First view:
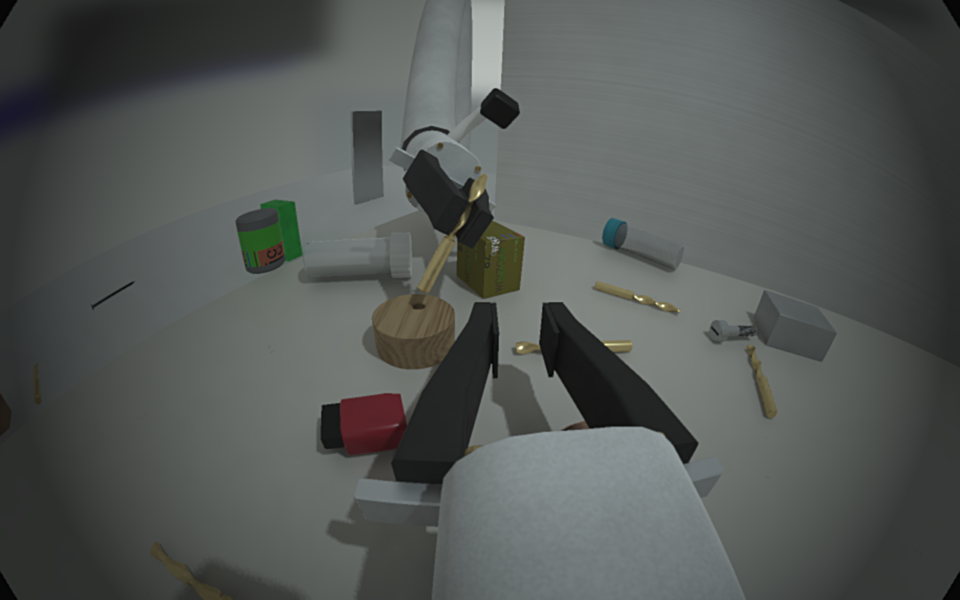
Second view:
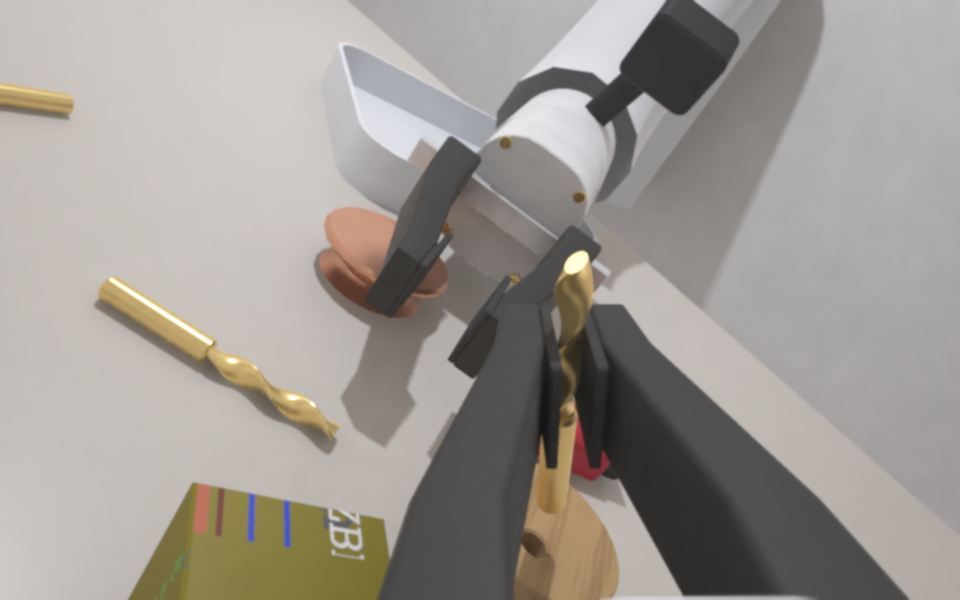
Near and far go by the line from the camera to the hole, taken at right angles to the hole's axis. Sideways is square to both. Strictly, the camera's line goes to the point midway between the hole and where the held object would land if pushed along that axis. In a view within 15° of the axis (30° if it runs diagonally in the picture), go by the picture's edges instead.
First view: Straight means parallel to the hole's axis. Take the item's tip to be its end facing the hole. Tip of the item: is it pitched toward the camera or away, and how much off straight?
Toward, 15°

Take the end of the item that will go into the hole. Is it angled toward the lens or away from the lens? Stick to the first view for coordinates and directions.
Toward the lens

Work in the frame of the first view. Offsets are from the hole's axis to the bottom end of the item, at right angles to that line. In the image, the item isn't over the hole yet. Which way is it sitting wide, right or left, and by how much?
Right, 2.5 mm

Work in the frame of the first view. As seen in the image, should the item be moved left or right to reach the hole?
Left

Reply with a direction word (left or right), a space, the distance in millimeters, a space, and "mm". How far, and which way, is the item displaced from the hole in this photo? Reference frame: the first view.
right 2.5 mm

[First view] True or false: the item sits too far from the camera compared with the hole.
False

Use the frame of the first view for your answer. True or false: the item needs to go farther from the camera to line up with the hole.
True

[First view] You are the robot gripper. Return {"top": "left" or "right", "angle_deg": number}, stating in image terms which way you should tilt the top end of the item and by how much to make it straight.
{"top": "left", "angle_deg": 30}

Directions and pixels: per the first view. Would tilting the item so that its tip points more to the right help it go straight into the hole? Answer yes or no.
yes
